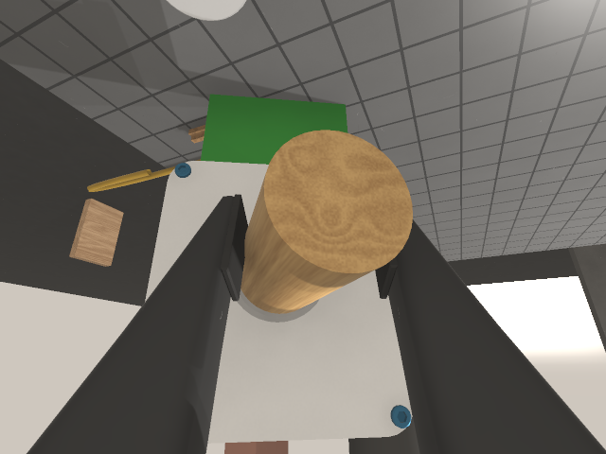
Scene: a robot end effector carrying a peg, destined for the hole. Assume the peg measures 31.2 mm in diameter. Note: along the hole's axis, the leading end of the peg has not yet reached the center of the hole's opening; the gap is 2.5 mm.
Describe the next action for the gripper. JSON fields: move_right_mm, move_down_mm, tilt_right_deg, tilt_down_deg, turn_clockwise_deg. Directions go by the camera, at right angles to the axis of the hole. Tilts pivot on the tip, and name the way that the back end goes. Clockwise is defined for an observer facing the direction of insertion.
{"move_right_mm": -0.4, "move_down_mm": 0.0, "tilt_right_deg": -9, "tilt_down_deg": -1, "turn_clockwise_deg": 0}
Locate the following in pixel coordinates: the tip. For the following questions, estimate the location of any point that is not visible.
(280, 268)
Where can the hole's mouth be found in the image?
(278, 270)
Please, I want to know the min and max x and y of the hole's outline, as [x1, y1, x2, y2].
[233, 230, 321, 315]
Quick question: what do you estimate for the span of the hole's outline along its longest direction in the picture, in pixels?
88 px
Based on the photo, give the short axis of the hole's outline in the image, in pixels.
86 px
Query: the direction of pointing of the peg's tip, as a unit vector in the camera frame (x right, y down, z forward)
[-0.26, 0.39, 0.88]
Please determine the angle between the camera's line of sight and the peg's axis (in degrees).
18°
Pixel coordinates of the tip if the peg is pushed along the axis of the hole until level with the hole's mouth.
(279, 270)
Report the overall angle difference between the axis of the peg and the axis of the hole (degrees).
9°
